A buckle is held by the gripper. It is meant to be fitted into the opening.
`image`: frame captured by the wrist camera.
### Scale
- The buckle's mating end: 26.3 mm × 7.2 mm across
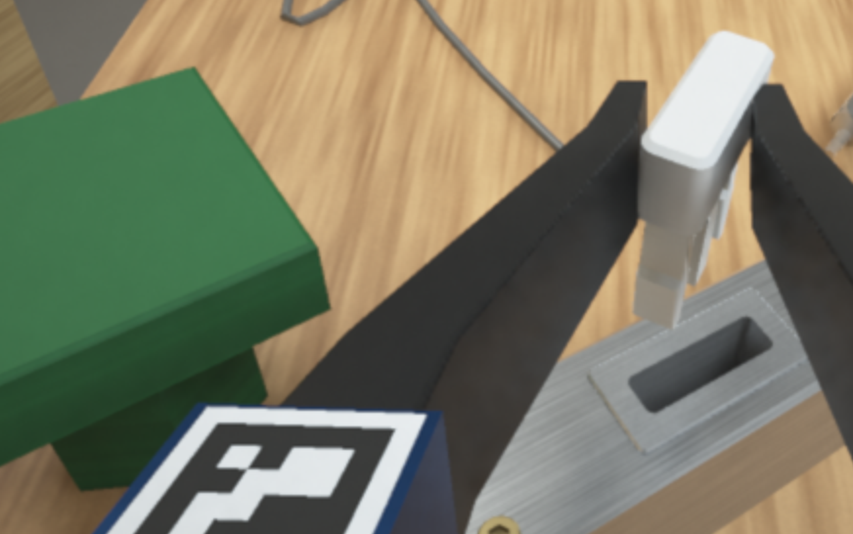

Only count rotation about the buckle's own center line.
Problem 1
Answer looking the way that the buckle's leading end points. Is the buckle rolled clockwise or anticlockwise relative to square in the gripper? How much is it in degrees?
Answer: Clockwise, 19°
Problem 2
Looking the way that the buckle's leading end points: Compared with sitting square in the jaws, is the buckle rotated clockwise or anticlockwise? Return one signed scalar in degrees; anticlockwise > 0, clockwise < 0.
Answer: -19
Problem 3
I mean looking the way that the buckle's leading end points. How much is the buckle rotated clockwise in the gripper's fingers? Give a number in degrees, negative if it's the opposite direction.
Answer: 19
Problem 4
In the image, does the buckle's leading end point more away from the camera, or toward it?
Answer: Away
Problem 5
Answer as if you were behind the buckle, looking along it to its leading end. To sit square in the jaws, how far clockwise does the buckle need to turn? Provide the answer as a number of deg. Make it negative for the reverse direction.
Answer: -19
